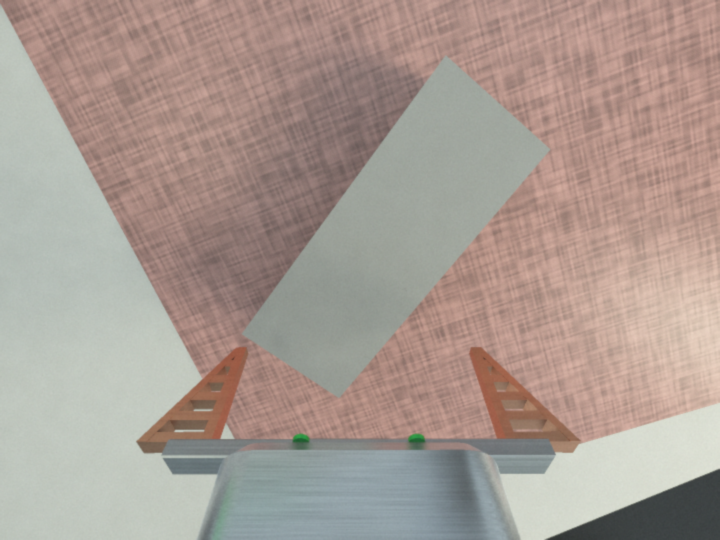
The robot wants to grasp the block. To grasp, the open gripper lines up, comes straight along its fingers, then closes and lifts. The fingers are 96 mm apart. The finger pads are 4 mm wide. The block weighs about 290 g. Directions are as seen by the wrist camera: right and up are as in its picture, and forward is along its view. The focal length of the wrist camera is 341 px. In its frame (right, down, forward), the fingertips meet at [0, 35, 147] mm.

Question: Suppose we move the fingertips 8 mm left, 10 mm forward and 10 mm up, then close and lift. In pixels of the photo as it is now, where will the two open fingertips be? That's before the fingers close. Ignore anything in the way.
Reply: [236, 323] and [444, 323]

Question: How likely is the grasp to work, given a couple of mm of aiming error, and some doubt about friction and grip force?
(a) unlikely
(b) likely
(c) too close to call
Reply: a

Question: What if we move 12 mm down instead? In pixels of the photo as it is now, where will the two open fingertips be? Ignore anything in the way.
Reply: [247, 377] and [469, 377]

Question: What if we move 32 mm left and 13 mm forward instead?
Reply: [188, 343] and [392, 343]
